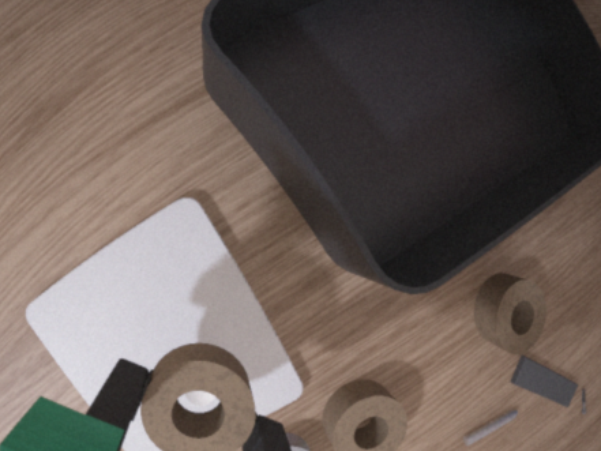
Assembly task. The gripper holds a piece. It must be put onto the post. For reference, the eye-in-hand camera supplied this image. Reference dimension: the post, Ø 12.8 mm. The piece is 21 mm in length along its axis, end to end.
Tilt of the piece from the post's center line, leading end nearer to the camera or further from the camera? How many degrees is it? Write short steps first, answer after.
If it were straight, the piece would be seen about 24° from end-on
It's seen about 24° from end-on
Its tail end leans 24 - 24 = 0°
Answer: 0°
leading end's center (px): (199, 391)
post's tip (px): (200, 391)
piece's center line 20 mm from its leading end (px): (198, 414)
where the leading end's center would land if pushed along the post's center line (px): (199, 389)
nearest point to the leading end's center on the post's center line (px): (200, 392)
